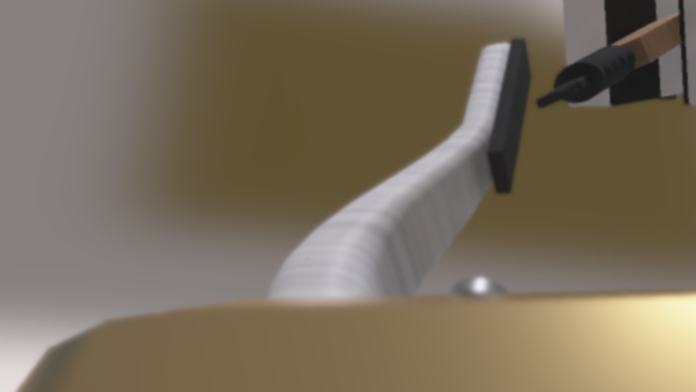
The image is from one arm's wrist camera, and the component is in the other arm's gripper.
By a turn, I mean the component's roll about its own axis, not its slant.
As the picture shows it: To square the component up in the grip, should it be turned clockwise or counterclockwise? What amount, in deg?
17 deg clockwise

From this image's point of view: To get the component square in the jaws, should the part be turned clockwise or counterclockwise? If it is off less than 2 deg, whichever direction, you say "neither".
clockwise

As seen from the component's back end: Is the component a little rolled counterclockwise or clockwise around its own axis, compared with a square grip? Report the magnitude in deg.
17 deg clockwise

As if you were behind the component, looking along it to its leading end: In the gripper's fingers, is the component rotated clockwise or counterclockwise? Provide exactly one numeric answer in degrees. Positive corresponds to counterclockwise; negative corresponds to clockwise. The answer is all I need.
-17
